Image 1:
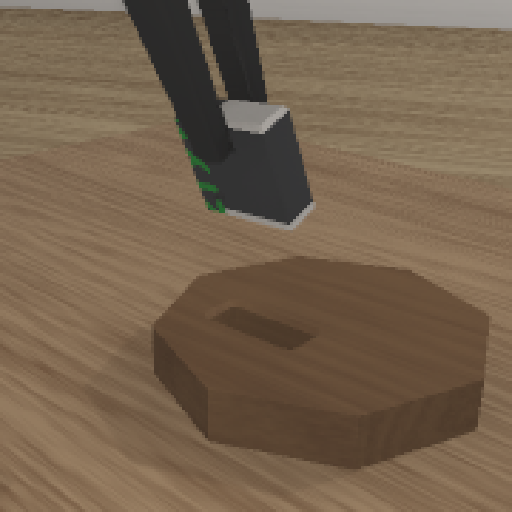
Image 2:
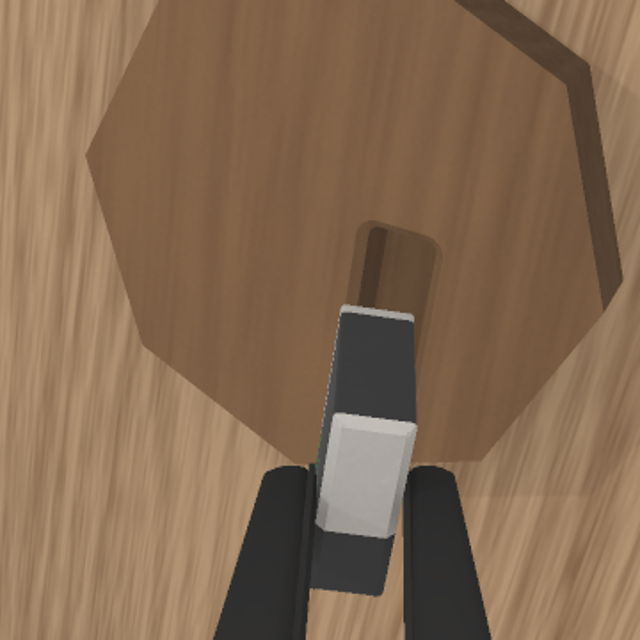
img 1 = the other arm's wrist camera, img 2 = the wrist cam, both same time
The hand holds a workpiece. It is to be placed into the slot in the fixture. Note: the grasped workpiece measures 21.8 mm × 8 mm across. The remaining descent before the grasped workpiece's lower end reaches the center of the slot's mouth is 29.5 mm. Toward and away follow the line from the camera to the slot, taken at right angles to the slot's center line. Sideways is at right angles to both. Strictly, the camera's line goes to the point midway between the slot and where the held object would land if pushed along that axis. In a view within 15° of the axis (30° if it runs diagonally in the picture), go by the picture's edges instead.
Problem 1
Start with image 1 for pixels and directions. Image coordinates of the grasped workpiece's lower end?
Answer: (260, 211)

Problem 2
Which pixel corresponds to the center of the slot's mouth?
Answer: (260, 322)

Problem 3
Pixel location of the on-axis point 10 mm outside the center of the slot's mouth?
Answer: (261, 281)

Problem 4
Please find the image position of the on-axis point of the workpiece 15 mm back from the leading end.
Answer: (240, 147)

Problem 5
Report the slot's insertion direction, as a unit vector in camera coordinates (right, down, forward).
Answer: [0.00, 0.91, 0.41]

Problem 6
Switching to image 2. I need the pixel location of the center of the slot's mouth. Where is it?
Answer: (386, 316)

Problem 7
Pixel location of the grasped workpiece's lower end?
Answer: (363, 388)

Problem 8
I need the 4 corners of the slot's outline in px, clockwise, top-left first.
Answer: (366, 227), (434, 247), (406, 400), (342, 379)

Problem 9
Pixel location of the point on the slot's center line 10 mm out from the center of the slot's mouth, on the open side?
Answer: (358, 344)

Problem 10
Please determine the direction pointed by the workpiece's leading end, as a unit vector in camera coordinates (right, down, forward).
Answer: [0.00, -0.52, 0.85]

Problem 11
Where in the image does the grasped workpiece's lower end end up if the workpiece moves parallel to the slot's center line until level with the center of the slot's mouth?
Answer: (448, 295)

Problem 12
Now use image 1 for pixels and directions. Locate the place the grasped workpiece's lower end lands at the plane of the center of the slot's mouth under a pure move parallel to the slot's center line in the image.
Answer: (258, 343)

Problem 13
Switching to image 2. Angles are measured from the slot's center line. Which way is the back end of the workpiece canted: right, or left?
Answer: It's canted right.

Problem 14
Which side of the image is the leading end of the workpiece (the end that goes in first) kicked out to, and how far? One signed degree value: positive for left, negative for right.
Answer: 20.0°

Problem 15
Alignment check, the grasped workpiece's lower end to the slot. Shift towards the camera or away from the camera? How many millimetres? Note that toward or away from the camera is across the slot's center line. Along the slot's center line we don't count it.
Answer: 8.9 mm away

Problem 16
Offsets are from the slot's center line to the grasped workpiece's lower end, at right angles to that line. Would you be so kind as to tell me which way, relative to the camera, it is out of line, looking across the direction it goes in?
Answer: Toward the camera

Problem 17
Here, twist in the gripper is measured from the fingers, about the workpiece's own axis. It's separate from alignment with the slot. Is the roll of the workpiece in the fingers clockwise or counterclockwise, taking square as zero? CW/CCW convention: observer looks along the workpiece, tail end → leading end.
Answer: clockwise

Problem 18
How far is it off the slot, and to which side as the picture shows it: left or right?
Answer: 4.0 mm to the right

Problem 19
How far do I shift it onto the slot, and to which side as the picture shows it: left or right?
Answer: 4.0 mm to the left
